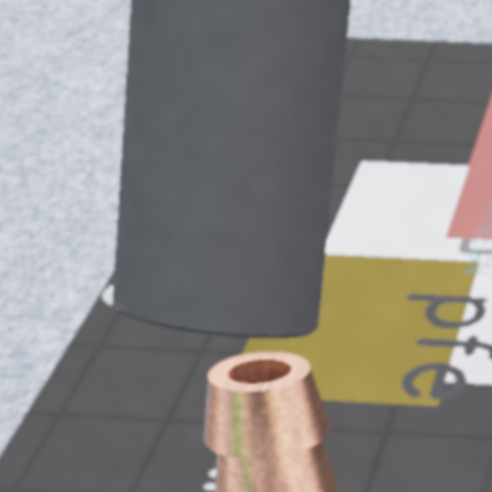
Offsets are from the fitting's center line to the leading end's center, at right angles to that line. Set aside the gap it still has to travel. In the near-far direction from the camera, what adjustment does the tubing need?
Move it farther from the camera.
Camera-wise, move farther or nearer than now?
Farther
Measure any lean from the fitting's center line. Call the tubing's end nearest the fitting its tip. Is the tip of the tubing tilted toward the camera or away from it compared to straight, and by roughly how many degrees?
Toward the camera, 10°
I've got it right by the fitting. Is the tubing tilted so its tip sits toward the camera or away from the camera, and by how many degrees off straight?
Tip toward the camera, 10°
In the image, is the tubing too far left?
Yes
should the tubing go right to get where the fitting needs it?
yes
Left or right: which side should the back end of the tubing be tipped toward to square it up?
Left
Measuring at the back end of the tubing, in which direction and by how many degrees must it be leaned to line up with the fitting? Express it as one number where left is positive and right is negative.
+13°
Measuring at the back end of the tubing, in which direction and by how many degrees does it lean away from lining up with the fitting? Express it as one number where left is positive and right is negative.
-13°
